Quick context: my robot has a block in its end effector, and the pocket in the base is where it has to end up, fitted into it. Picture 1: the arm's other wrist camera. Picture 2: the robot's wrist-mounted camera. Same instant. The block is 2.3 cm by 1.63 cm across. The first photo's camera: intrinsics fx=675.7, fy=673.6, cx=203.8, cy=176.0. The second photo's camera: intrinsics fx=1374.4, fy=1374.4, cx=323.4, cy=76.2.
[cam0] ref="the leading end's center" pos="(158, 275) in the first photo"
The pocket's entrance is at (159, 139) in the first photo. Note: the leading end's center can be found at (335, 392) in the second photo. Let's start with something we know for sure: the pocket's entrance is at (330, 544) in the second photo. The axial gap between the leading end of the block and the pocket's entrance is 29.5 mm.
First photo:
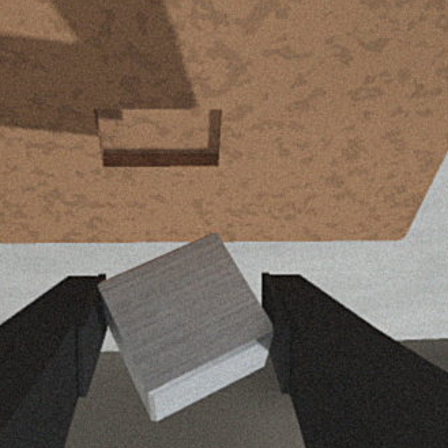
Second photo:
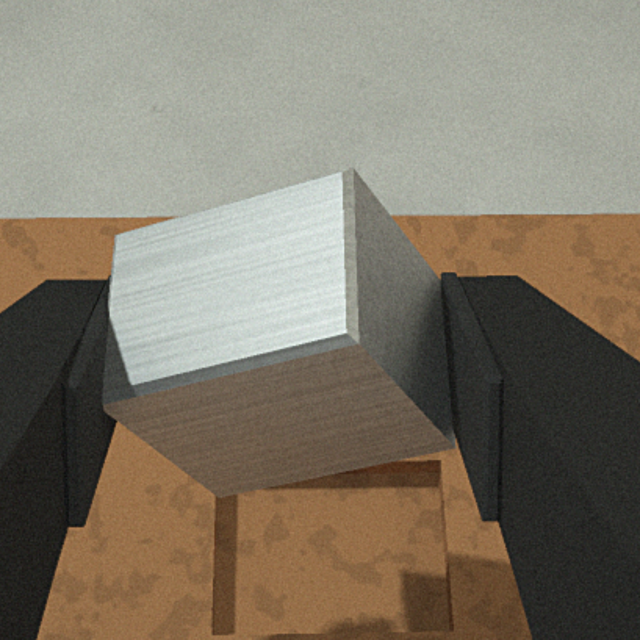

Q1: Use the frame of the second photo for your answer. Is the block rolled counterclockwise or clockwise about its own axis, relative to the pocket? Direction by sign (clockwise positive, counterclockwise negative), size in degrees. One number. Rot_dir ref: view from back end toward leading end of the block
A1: 0
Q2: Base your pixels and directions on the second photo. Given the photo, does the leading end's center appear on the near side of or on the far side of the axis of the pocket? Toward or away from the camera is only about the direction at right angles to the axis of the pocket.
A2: Far side
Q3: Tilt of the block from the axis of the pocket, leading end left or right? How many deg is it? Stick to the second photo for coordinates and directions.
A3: Right, 26 degrees
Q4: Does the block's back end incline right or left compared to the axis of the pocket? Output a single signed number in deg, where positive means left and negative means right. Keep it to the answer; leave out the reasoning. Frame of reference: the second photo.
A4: 26
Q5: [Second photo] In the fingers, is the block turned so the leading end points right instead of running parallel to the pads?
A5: Yes
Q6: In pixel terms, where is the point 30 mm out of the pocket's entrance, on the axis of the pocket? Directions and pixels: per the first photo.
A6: (156, 267)
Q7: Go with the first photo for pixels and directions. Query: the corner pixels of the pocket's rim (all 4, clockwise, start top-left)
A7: (93, 109), (222, 109), (218, 166), (102, 166)
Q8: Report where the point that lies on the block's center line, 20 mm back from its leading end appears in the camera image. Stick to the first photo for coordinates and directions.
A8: (208, 370)
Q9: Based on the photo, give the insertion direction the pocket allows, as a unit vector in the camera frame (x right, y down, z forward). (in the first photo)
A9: [-0.02, -0.80, 0.60]
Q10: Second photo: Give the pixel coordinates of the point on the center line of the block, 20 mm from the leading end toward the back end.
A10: (233, 291)
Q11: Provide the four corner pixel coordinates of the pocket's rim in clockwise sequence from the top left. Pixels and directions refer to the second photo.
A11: (216, 463), (440, 460), (453, 631), (211, 635)
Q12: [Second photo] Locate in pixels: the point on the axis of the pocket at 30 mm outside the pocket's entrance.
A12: (339, 431)
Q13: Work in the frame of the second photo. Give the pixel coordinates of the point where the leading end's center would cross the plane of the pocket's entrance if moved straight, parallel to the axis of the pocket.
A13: (327, 507)
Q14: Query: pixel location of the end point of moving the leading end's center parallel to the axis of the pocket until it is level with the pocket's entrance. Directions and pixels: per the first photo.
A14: (161, 151)
